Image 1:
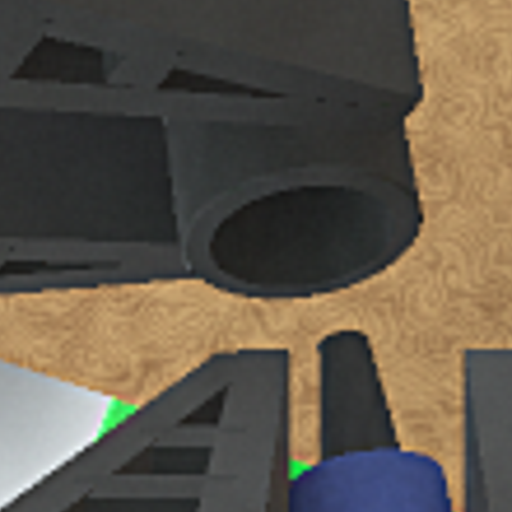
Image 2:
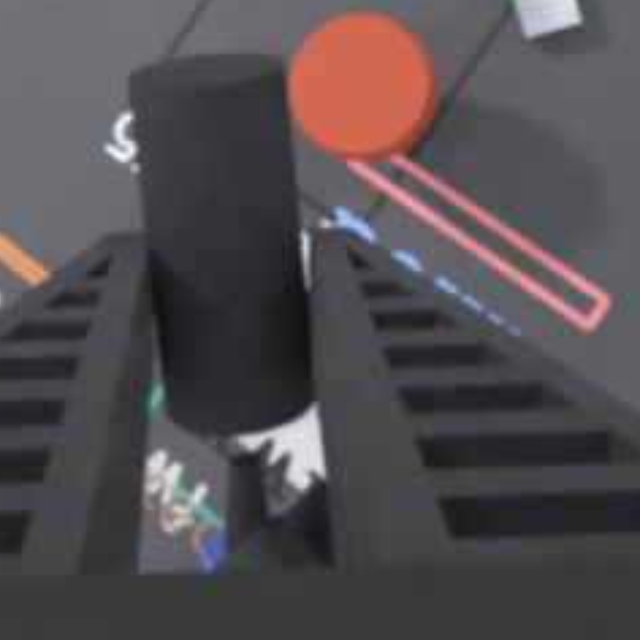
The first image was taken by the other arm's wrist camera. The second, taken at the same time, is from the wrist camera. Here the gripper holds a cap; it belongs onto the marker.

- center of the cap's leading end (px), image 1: [302, 237]
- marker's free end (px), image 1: [343, 342]
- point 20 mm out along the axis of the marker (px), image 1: [304, 83]
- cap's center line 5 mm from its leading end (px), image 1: [292, 174]
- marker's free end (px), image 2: [244, 459]
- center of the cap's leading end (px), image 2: [241, 403]
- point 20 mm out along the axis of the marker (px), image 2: [233, 283]
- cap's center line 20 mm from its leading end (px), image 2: [222, 221]
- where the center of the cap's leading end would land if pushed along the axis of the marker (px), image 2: [245, 468]
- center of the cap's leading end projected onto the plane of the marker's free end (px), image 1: [317, 338]
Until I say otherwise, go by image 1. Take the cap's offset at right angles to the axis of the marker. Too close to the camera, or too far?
Too close.
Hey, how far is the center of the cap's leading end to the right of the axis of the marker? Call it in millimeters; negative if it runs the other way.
-1.6
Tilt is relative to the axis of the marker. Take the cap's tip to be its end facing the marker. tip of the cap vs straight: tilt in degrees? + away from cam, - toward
-2°
